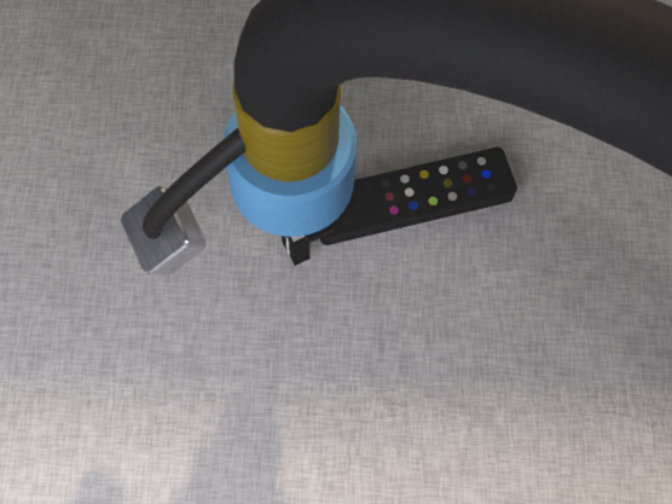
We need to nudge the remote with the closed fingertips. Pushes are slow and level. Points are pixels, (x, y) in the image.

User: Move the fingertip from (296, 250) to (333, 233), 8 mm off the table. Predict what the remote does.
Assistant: It slides along with almost no turn.
